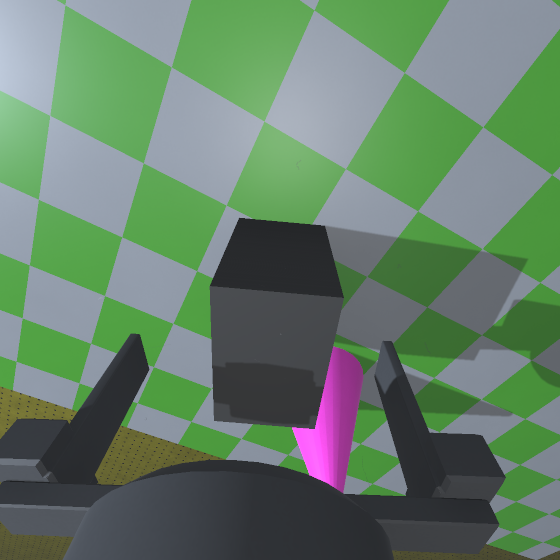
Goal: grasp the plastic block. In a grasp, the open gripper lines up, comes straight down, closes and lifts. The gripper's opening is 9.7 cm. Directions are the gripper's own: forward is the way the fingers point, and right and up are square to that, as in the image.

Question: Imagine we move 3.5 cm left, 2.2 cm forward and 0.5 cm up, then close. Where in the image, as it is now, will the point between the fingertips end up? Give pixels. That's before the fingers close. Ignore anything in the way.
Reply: (190, 311)

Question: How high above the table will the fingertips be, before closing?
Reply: 3.3 cm

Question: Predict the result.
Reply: A finger hits the plastic block on the way in.

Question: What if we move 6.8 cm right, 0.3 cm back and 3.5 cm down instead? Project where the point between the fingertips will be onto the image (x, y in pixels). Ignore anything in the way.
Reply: (409, 421)

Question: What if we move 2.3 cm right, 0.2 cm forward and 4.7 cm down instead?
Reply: (309, 424)

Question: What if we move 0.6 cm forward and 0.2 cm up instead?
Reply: (261, 340)

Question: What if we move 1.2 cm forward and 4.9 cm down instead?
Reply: (264, 407)
